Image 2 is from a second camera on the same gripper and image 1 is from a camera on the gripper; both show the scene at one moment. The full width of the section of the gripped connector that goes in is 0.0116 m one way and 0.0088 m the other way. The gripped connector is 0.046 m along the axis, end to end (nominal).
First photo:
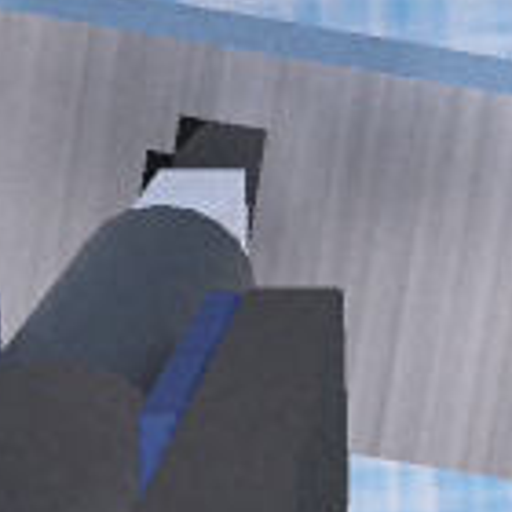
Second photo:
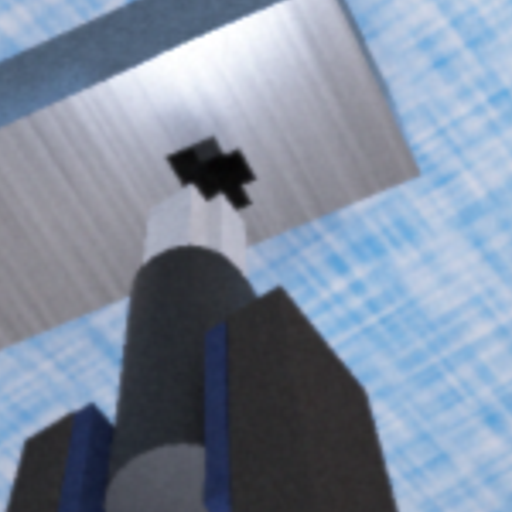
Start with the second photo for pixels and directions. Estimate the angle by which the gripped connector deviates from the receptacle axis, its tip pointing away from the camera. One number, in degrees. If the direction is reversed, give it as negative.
6
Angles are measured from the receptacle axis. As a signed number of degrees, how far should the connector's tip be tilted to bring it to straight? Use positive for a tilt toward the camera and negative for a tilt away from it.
+6°
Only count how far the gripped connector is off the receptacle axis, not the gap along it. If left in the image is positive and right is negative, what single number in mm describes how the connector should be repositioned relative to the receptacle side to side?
-1.9 mm
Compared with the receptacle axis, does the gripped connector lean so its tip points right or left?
right
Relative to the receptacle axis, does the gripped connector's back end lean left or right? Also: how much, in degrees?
left, 2 degrees
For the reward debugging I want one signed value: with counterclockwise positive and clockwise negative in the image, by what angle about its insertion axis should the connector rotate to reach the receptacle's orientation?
-10°
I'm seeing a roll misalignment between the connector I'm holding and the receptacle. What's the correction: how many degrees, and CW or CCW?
10° CW
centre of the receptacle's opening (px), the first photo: [212, 194]
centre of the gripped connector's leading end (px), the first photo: [205, 239]
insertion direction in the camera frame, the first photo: [-0.02, -0.11, 0.99]
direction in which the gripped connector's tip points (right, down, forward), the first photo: [0.00, -0.22, 0.98]
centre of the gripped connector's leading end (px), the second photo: [197, 229]
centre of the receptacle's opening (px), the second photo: [209, 180]
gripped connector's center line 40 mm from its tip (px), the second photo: [191, 465]
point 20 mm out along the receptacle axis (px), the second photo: [215, 279]
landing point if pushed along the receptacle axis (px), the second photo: [194, 178]
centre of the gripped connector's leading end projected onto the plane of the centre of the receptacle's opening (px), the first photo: [228, 212]
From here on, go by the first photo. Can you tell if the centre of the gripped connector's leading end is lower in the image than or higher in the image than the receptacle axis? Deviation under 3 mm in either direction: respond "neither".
neither
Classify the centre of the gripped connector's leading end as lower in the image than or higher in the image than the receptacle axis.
lower
